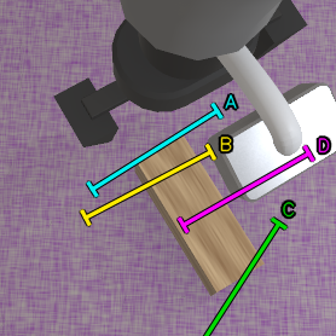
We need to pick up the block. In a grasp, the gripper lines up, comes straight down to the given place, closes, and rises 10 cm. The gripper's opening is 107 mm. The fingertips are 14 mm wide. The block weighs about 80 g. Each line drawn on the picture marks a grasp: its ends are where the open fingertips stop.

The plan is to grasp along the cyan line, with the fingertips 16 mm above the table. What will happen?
It's held firmly, and lifts cleanly.
